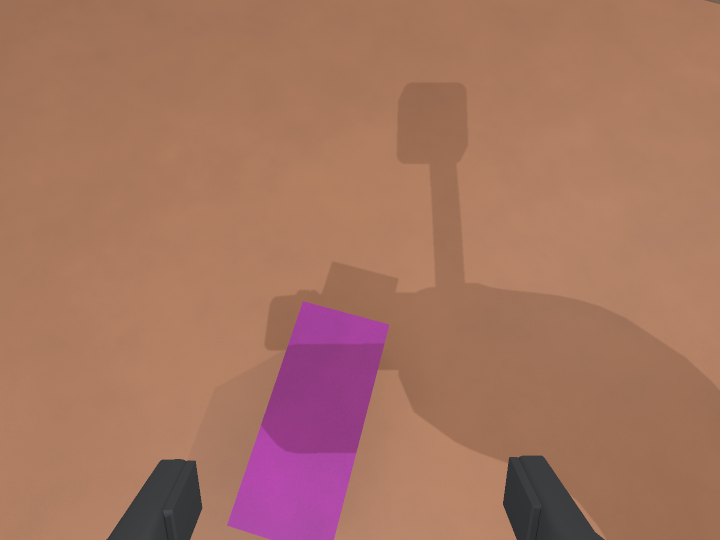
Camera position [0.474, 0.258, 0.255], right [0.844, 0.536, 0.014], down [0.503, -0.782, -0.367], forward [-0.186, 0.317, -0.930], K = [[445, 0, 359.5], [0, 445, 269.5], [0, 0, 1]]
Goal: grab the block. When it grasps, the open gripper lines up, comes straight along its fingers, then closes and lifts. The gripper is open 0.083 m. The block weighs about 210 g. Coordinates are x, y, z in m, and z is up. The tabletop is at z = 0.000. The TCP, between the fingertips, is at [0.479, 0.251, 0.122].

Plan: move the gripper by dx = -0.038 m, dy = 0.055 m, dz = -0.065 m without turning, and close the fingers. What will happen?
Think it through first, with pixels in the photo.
Open fingertips: [259, 312] and [438, 311]
Their height above the table: 0.057 m
Way in: clear.
The fingers overlap it by 0.015 m from their tips.
Width at the pads: 0.043 m
Once gripped, the pads press on it about 10° from head-on.
Weight: about 210 g
Center of mass: [320, 420]
The pads can hold that.
Answer: It's held firmly, and lifts cleanly.
